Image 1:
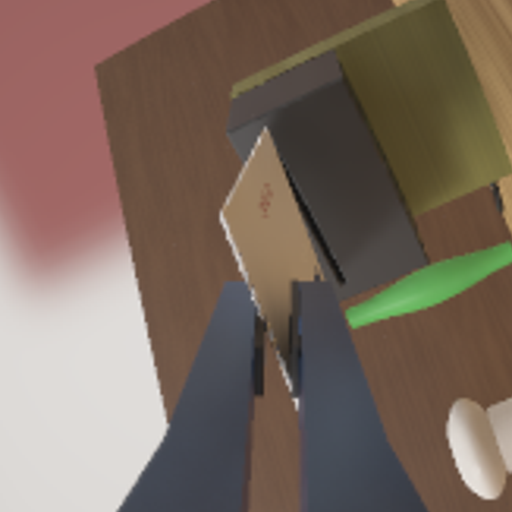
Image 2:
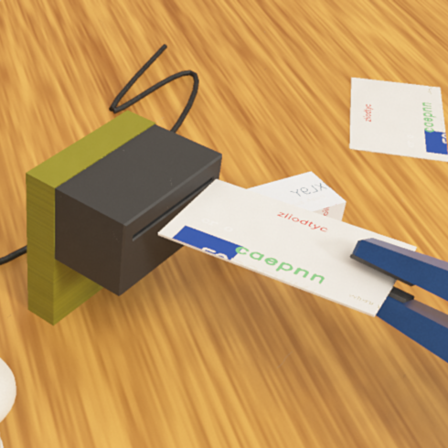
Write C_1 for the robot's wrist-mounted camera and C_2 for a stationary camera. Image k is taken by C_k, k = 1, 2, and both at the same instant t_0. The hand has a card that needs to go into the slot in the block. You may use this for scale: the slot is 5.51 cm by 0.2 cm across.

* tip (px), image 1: (298, 212)
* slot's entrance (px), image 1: (306, 212)
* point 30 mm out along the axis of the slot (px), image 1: (309, 260)
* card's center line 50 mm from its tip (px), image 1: (286, 274)
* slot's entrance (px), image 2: (174, 207)
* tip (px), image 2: (188, 205)
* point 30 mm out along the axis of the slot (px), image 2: (236, 237)
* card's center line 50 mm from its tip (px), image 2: (303, 247)
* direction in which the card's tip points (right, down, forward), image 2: [-0.82, -0.34, 0.46]
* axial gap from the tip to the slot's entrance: 4 mm
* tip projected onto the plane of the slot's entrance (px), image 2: (179, 201)
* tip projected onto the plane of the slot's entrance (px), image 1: (297, 206)

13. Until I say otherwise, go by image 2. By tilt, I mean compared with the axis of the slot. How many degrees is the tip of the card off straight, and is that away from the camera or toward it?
6.6°, toward the camera

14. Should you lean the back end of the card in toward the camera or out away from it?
toward

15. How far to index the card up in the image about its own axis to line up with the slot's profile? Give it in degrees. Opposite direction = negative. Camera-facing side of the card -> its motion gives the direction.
-6.0

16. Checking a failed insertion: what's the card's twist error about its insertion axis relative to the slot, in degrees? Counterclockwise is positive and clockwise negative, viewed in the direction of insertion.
-6.0°

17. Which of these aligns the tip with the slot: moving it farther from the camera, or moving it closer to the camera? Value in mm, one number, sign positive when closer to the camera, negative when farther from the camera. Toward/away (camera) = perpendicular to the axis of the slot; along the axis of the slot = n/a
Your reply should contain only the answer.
1

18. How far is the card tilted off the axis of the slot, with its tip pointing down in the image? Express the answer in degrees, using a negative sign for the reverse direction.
6.2

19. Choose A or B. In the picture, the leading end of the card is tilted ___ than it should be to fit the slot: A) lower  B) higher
A

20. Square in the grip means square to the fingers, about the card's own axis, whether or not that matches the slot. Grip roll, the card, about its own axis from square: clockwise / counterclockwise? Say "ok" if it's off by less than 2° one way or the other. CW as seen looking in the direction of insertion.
counterclockwise

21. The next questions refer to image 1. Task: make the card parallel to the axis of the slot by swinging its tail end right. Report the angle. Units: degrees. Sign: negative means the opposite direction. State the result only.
3.8

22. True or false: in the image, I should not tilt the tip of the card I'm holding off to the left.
False
